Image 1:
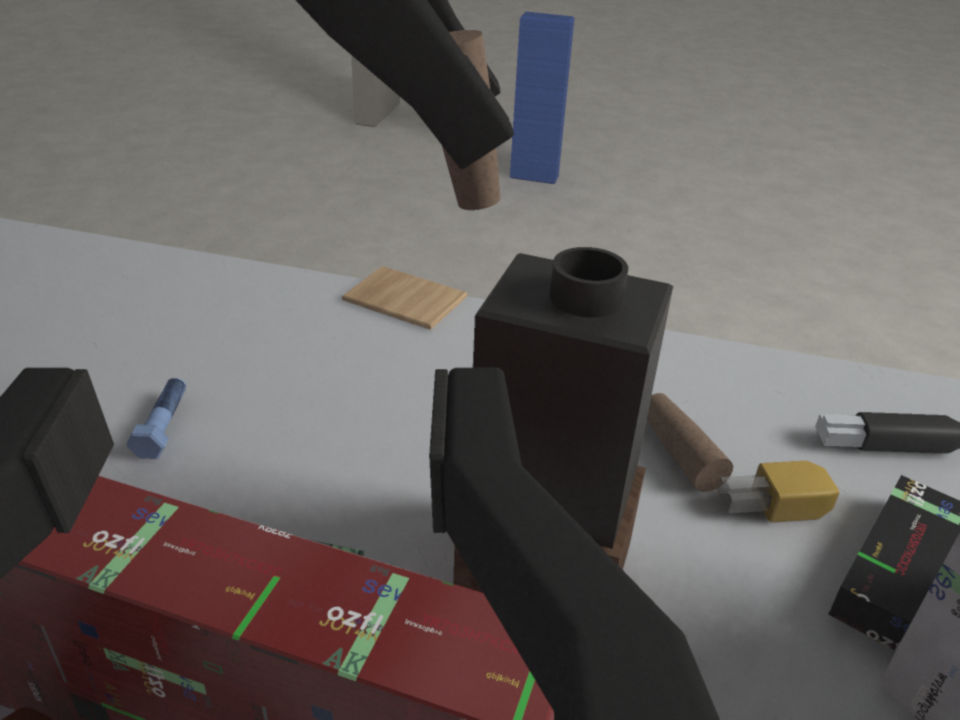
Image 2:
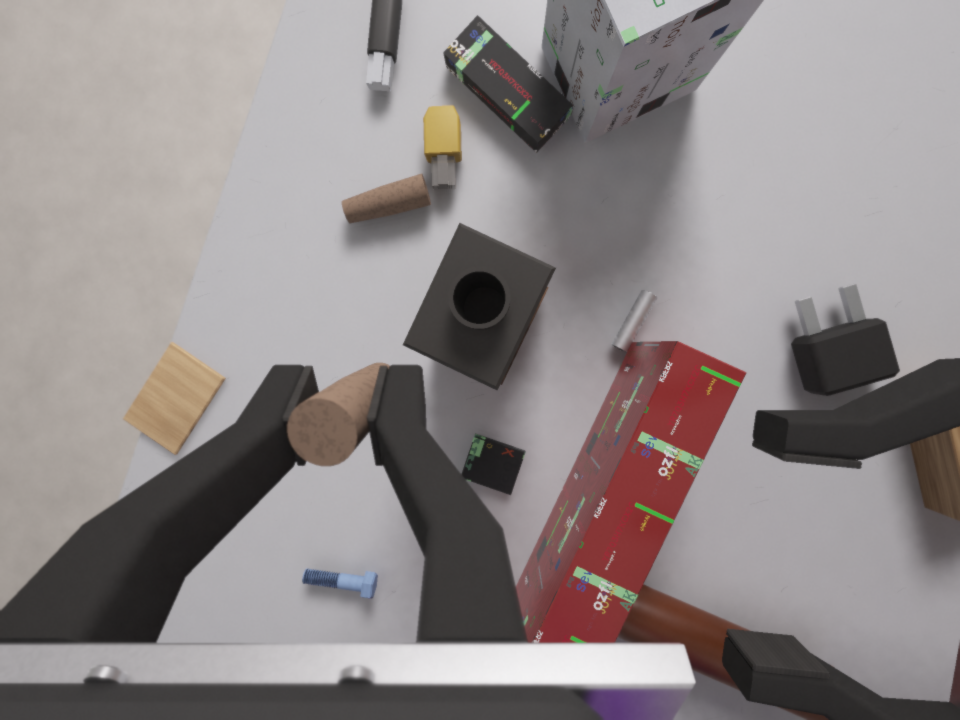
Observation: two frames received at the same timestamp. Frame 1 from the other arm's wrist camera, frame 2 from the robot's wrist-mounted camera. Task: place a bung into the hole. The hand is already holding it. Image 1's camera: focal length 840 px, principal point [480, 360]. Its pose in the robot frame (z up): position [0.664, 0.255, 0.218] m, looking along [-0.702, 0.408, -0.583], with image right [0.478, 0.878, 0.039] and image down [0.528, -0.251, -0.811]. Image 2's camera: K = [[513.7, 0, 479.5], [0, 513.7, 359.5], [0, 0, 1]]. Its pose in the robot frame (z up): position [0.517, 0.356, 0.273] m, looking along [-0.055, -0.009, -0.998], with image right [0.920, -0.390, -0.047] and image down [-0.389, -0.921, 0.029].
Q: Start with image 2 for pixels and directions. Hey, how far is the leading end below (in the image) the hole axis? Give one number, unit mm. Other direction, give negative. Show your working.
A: Leading end at [380, 381], hole at [479, 297]
Gap along the axis ≈ 3.6 mm
Pushed straight in, it lands at [383, 380]
Its miss has a component of 82.9 px down in the image
Scale that way ≈ 3.25 px/mm
Offset = 82.9 / 3.25 = 25.5 mm
Answer: 25.5
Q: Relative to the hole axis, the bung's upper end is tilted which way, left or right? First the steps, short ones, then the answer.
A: Leading end at [380, 381]
30 mm back along its center line: [344, 413]
If it were straight, that would be at [351, 390]
The difference has a component of 8.4 px left
At about 4.01 px/mm, that's 8.4 / 4.01 = 2.1 mm
Its upper end leans asin(2.1 / 30) = 4° that way, so its leading end points right
Answer: left
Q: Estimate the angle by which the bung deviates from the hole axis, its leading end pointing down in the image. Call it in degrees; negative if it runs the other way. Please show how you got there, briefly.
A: Leading end at [380, 381]
30 mm back along its center line: [344, 413]
If it were straight, that would be at [351, 390]
The difference has a component of 23.9 px down in the image
At about 4.06 px/mm, that's 23.9 / 4.06 = 5.9 mm
Its upper end leans asin(5.9 / 30) = 11° that way, so its leading end points up in the image
Answer: -11
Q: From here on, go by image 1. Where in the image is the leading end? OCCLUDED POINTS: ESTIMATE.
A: [479, 201]
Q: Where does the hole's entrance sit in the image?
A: [590, 264]
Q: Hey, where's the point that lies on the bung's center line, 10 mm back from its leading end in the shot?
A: [473, 166]
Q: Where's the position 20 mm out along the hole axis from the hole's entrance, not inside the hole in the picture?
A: [600, 191]
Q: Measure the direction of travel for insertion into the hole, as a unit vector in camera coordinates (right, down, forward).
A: [-0.04, 0.81, 0.58]
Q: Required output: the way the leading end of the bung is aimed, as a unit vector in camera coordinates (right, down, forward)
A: [0.16, 0.83, 0.53]
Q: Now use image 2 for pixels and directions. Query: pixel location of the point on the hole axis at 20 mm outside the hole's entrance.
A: [475, 290]
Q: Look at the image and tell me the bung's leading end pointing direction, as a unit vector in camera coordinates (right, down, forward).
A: [0.12, -0.22, 0.97]
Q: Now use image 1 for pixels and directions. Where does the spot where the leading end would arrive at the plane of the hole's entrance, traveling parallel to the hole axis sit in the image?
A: [478, 213]
